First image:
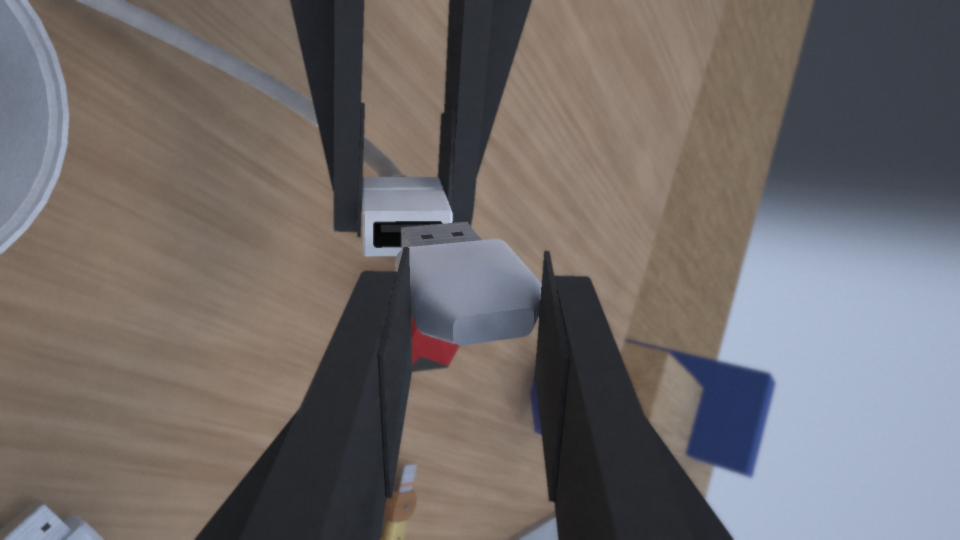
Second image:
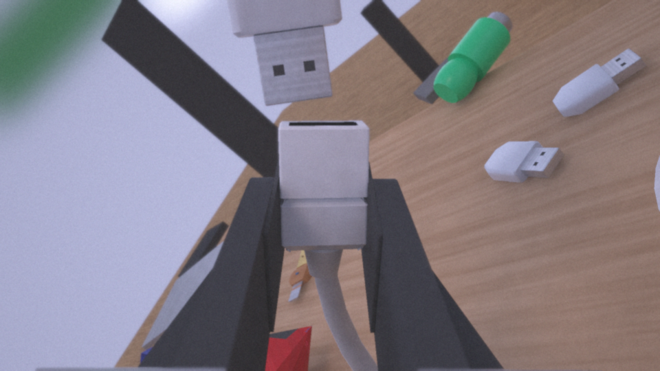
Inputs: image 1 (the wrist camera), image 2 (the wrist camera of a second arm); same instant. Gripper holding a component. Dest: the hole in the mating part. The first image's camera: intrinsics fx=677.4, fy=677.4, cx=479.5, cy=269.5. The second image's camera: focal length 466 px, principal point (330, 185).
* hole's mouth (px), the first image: (408, 234)
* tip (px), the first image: (434, 235)
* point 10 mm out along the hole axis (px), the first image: (411, 255)
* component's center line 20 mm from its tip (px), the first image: (465, 283)
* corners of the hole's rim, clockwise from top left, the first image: (372, 221), (442, 220), (442, 246), (373, 247)
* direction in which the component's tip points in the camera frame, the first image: [-0.29, -0.40, 0.87]
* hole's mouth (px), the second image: (323, 123)
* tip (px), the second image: (298, 100)
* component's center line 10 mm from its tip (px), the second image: (290, 42)
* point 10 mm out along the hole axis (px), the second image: (323, 68)
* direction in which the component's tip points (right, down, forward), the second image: [0.13, 0.95, 0.27]
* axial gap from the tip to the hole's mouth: 4.4 mm
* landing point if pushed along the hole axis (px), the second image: (299, 125)
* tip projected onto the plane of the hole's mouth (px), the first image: (432, 227)
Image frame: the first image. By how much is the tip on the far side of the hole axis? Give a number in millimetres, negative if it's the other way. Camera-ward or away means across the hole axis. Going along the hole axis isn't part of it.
-0.3
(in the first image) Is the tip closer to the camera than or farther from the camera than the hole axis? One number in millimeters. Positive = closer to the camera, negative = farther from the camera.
0.3
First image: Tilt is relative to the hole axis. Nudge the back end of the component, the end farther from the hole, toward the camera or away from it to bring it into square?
Toward the camera
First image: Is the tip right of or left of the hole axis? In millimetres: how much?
4.6 mm right
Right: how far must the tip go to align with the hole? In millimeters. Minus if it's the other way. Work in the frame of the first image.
-4.6
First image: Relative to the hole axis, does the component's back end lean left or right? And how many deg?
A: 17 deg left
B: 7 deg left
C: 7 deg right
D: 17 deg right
C
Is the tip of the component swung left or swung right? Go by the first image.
It's swung left.
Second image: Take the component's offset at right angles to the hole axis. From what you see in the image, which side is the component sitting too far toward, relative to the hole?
The left
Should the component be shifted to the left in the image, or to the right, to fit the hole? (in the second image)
It should be shifted to the right.
